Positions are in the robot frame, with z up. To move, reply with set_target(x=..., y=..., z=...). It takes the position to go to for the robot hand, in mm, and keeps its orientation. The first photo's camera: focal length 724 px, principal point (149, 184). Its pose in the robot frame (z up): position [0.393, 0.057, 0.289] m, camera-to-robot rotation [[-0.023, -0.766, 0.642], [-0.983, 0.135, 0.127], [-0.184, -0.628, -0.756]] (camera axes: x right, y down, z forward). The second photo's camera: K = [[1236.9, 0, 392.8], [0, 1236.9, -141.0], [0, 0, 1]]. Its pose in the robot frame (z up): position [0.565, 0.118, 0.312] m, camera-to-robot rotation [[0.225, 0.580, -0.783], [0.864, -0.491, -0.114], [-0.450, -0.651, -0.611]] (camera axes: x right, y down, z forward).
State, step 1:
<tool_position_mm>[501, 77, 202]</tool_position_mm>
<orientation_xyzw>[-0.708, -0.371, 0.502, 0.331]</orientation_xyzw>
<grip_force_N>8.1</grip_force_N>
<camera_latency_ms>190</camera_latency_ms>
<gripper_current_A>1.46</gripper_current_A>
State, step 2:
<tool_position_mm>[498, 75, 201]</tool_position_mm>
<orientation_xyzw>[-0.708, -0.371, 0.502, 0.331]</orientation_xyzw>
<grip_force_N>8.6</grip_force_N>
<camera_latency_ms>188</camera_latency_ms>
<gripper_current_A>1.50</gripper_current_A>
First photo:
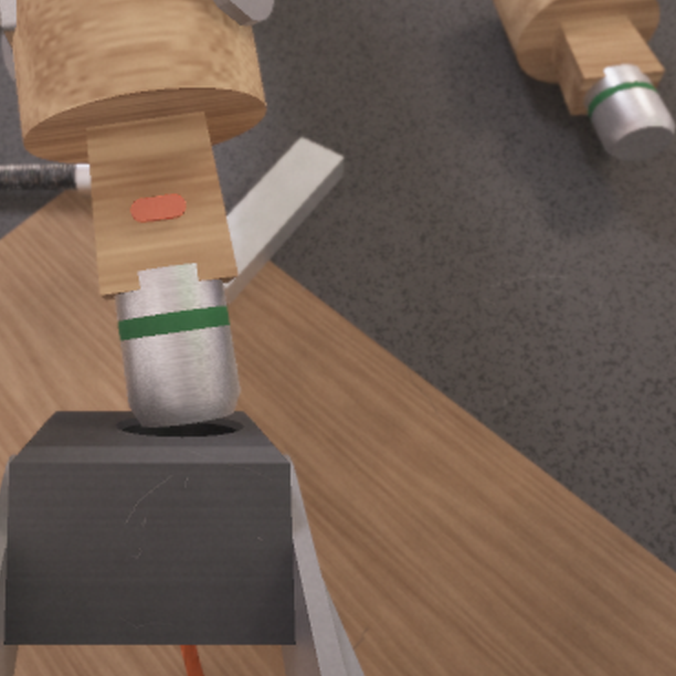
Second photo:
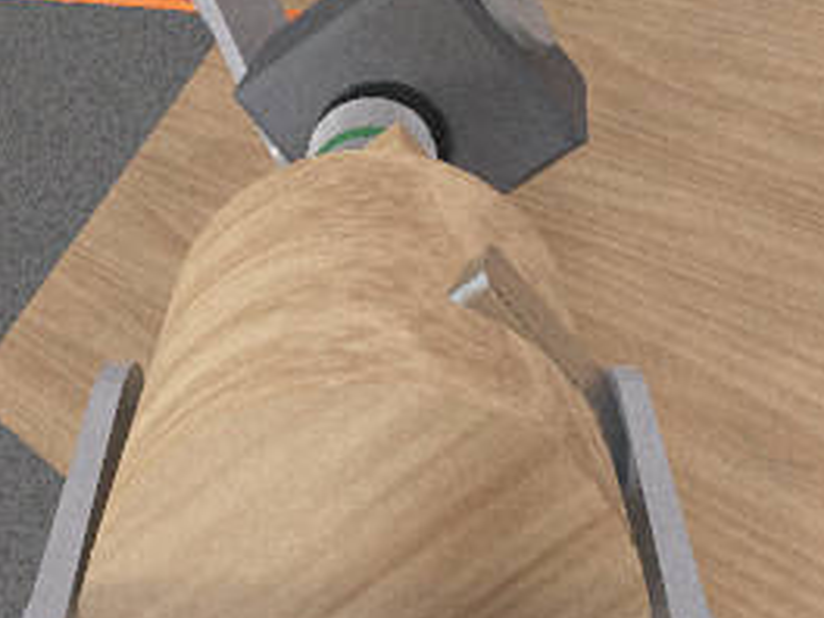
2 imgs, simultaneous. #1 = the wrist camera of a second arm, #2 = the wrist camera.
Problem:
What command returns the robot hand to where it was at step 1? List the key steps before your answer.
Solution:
Now at [498, 75, 201]
Move by [3, 2, 1]
x: 498 + 3 = 501
y: 75 + 2 = 77
z: 201 + 1 = 202
Answer: set_target(x=501, y=77, z=202)
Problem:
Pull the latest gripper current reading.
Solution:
1.50 A
